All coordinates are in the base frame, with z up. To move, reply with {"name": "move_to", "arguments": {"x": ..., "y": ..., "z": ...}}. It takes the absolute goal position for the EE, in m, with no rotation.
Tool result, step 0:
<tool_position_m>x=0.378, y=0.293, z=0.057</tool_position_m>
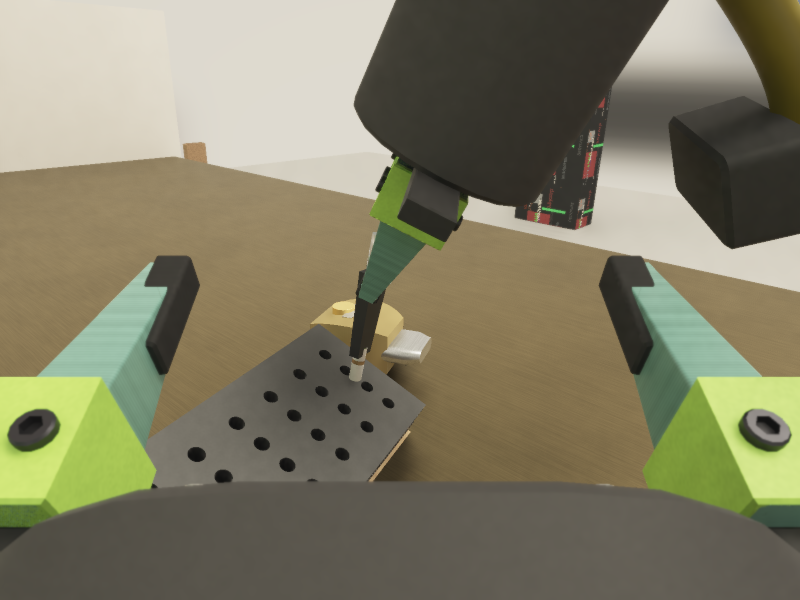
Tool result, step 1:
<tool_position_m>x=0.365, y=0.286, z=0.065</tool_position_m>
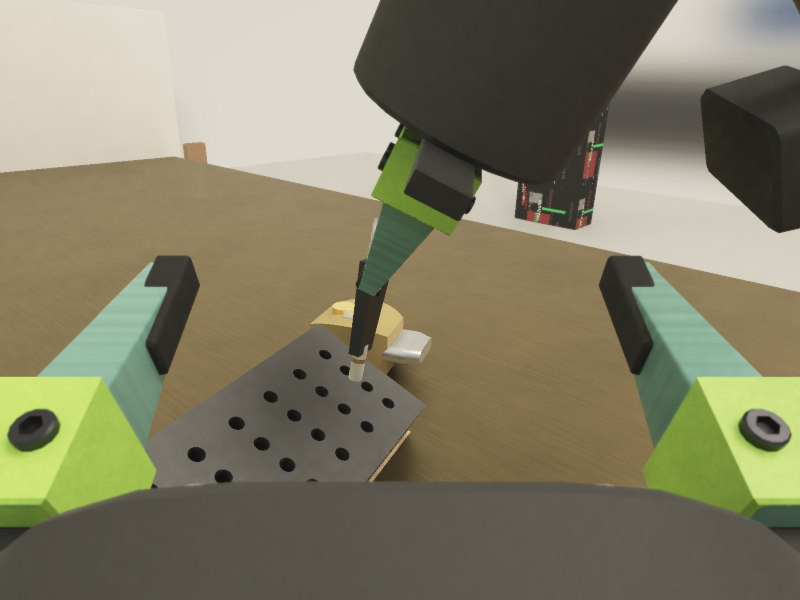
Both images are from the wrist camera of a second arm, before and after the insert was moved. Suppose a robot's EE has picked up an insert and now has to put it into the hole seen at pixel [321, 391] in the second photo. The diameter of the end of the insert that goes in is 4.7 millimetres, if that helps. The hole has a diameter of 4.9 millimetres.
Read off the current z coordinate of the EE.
0.065 m
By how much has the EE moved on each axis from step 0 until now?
x=-0.013, y=-0.007, z=0.008
